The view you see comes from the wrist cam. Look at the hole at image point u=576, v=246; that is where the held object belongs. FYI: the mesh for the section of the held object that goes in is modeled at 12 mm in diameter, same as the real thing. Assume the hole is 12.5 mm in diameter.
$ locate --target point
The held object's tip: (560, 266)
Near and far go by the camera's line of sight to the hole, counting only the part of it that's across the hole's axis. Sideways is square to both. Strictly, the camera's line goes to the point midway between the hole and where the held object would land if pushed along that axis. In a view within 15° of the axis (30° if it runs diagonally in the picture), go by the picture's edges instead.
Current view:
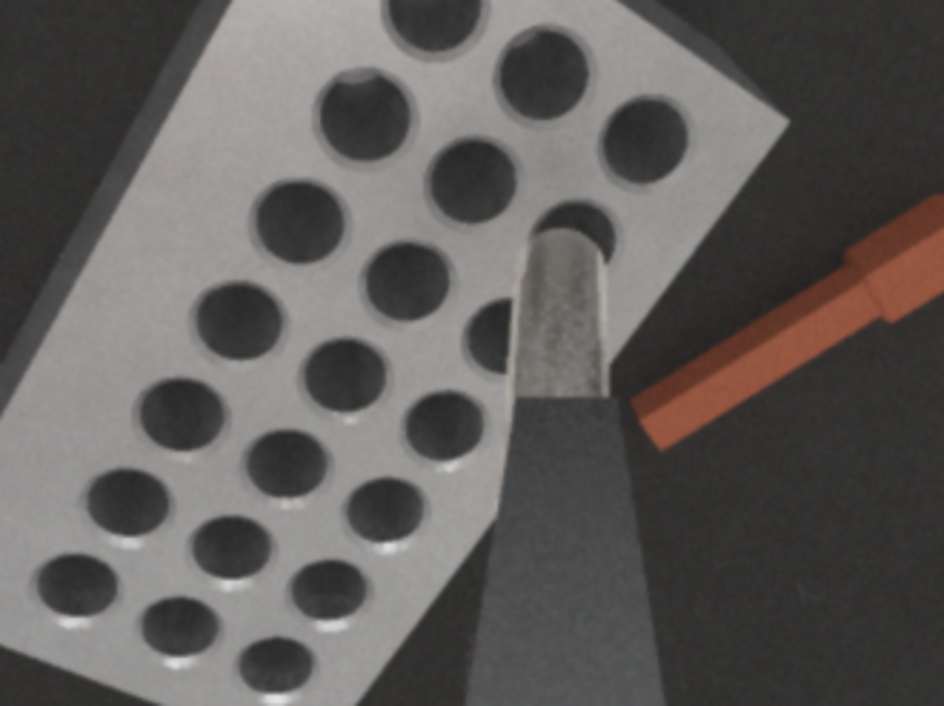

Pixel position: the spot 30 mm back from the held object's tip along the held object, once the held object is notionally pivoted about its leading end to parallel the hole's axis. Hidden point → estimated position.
(603, 369)
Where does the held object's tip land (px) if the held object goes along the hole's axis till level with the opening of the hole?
(538, 216)
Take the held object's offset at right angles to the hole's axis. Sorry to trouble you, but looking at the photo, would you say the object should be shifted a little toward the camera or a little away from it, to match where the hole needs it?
away
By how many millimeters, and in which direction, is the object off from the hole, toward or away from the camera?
6.8 mm toward the camera
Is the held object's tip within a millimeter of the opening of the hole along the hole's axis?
No
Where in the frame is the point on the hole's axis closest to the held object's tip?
(600, 298)
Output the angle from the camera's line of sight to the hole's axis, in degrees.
25°
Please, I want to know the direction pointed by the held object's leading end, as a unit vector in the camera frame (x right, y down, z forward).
[0.02, -0.56, 0.83]
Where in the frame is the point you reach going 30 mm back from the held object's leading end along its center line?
(558, 376)
